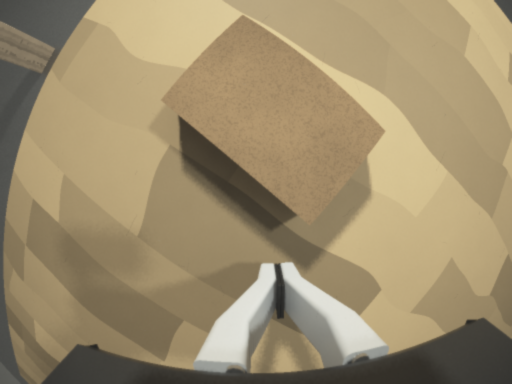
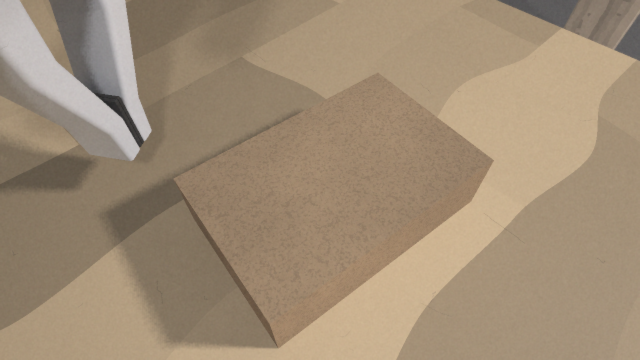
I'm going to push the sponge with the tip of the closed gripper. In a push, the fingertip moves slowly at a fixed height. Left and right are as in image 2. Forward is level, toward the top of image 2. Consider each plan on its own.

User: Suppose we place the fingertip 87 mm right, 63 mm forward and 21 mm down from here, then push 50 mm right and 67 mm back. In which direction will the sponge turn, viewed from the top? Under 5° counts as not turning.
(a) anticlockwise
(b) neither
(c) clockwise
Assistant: c

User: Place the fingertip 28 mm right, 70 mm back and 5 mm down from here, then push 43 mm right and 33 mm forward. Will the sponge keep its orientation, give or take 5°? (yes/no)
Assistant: yes

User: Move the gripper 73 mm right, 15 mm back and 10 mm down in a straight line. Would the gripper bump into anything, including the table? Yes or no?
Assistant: Yes

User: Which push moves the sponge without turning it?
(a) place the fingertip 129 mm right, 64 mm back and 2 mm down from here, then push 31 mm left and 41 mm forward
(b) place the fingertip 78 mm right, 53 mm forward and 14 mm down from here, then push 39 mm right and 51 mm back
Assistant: (a)

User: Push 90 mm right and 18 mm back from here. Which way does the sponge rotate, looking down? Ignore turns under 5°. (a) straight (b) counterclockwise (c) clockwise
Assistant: b

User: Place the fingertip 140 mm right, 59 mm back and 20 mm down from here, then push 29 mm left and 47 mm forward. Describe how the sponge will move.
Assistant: It slides, and turns counterclockwise by about 30° (seen from above).
